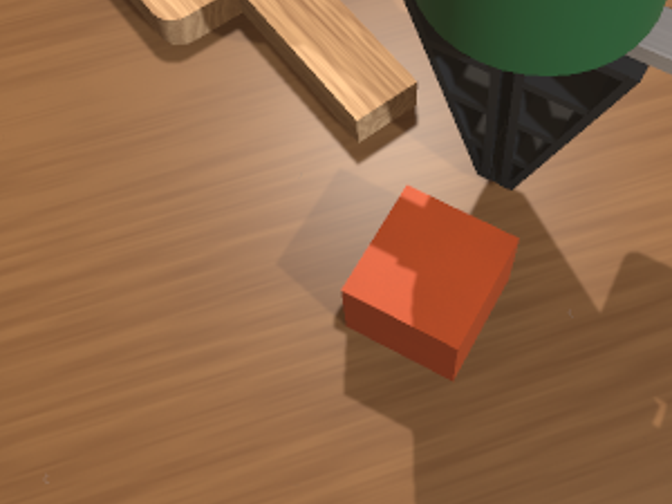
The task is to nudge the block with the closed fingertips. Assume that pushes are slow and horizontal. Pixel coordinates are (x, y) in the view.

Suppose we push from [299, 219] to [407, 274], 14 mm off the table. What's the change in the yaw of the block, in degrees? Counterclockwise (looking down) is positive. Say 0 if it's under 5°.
0
